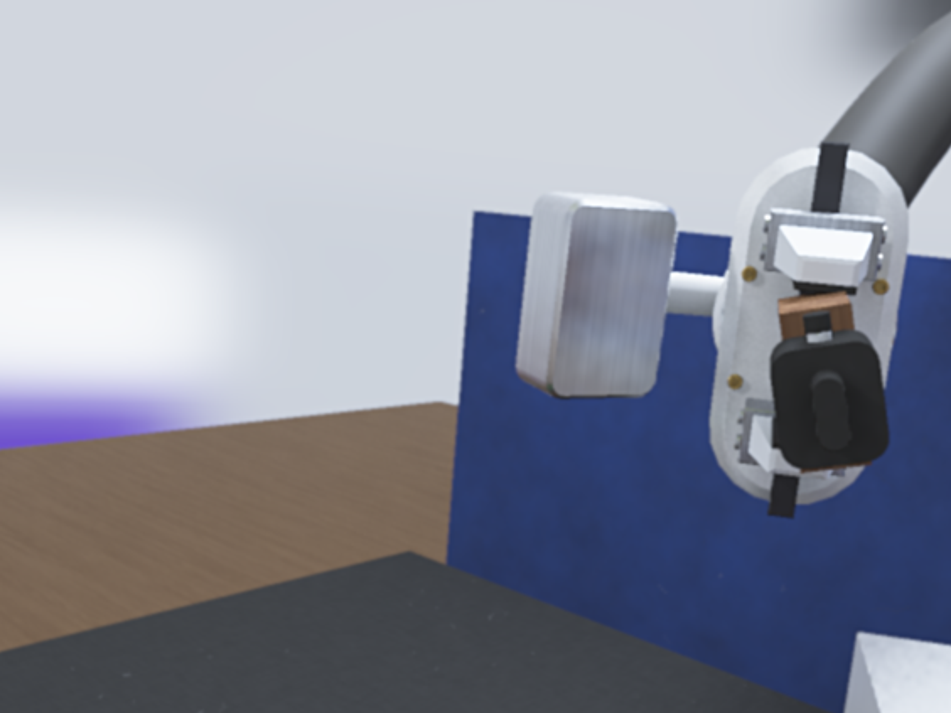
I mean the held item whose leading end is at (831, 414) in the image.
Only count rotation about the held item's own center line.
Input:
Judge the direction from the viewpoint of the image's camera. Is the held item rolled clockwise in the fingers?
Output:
No

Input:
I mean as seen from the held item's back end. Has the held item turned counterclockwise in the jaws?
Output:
No
